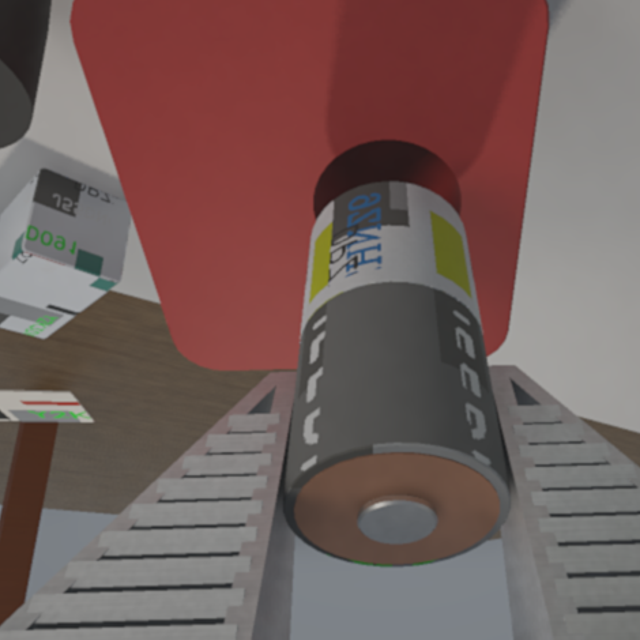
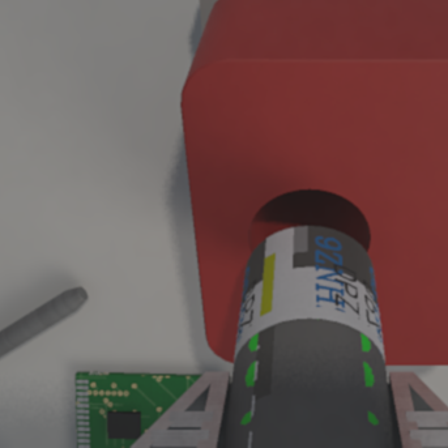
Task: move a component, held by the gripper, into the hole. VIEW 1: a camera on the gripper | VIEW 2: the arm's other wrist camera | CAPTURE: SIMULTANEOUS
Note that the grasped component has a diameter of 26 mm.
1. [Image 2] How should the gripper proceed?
It's lined up and straight, so slide it straight in.
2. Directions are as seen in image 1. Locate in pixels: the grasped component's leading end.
(388, 247)
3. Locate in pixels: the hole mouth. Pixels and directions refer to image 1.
(387, 206)
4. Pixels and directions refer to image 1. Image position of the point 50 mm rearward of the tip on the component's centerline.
(397, 514)
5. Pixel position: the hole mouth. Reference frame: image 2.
(309, 239)
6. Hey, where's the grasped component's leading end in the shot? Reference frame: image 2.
(309, 275)
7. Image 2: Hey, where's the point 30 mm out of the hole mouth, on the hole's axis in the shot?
(309, 347)
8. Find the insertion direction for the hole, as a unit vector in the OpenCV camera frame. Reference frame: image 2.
[0.00, -0.51, 0.86]
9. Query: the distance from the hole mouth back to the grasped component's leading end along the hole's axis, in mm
11.7 mm
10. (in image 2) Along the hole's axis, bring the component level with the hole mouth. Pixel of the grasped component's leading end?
(309, 238)
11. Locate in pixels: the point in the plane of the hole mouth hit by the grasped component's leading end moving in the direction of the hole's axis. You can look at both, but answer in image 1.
(387, 207)
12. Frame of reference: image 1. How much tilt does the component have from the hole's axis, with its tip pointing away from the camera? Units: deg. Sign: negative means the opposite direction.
0
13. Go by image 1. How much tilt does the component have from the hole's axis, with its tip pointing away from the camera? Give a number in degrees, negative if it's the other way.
0
